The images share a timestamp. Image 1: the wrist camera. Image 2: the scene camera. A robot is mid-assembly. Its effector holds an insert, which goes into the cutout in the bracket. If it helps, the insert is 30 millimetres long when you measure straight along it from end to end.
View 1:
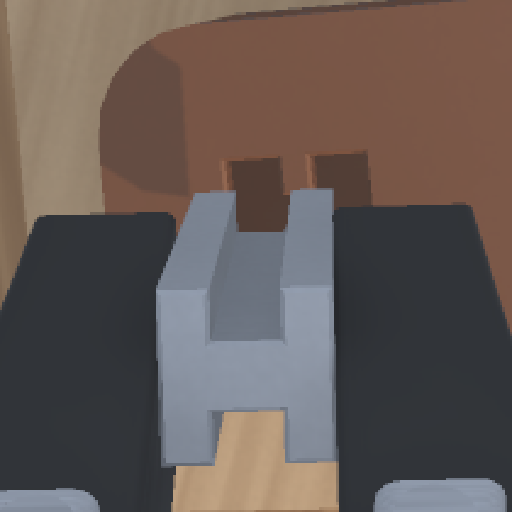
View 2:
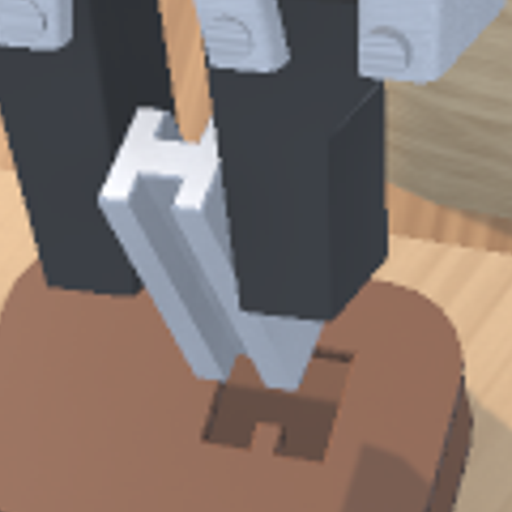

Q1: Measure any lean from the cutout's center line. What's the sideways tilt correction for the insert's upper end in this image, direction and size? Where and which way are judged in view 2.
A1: Right, 9.3°
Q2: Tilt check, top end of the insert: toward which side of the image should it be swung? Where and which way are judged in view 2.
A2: Right
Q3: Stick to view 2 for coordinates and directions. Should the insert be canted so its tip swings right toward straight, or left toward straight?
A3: Left
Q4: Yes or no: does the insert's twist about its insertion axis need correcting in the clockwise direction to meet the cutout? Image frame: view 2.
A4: No
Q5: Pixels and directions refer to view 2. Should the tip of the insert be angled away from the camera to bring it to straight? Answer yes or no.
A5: yes
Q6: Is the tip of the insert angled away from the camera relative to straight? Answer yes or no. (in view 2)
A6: no
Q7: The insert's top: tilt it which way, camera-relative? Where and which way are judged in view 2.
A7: Toward the camera.
